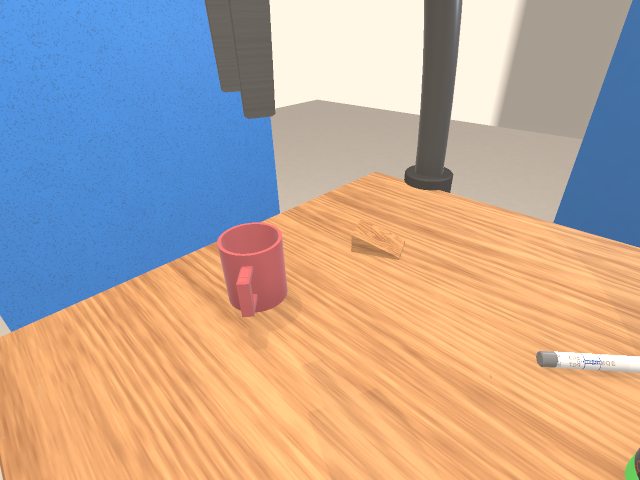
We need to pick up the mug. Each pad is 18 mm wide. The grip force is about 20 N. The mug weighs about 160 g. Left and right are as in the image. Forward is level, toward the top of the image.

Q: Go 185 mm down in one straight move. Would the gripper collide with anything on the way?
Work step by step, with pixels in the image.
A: Path of the gripper's tip: (243, 102) to (270, 303)
Height above the table: 223 mm to 38 mm
Nothing is in the way.
Answer: No.
